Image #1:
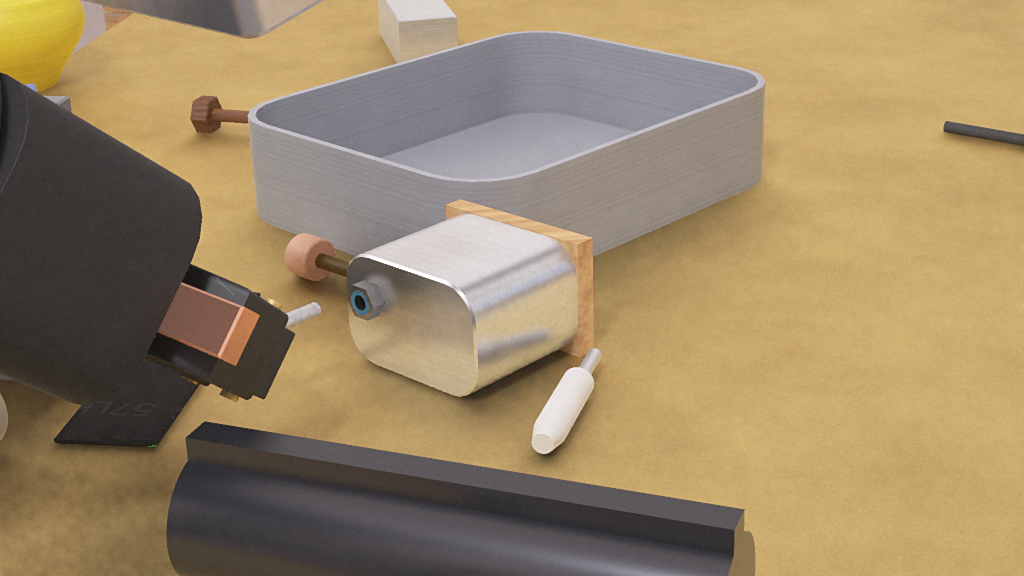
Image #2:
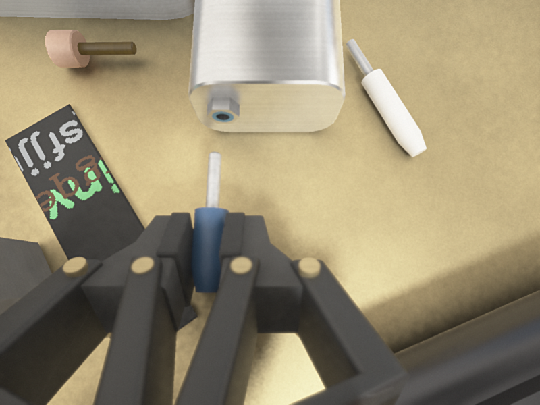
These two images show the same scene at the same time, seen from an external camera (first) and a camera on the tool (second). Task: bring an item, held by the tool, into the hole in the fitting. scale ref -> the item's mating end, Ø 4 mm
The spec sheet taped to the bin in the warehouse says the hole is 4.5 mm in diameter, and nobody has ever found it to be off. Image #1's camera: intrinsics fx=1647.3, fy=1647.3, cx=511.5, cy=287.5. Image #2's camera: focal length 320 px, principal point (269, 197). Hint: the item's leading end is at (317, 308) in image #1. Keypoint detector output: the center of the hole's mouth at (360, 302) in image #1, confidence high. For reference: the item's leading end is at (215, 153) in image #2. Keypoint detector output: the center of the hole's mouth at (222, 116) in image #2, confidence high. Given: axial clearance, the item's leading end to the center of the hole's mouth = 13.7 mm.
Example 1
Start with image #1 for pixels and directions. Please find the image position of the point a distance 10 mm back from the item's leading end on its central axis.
(289, 320)

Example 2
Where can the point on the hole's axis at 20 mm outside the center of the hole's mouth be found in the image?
(304, 326)

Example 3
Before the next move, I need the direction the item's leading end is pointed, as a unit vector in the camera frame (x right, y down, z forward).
[0.68, -0.30, 0.67]

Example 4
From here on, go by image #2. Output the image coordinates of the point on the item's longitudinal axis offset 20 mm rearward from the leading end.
(211, 217)

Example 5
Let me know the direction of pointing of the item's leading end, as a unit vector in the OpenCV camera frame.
[0.01, -0.97, 0.24]

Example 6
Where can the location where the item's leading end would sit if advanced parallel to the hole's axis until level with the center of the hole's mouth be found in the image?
(217, 112)

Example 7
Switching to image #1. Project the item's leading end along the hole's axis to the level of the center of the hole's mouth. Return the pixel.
(355, 292)

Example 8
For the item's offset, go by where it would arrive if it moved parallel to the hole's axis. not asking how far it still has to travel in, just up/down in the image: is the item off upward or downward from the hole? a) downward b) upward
b

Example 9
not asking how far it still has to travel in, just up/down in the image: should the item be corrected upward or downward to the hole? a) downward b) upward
a
